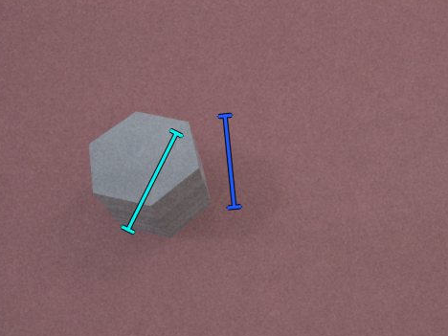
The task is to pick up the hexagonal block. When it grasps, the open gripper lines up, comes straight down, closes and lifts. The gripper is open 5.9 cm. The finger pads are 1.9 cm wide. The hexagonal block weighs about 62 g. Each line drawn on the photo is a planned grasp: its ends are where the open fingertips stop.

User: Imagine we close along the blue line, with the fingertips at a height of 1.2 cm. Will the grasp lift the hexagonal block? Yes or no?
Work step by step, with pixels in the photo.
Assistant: Open fingertips: (225, 115) and (234, 207)
Way in: clear.
Between the pads: nothing. They close 0.3 cm to the side of it.
Answer: No
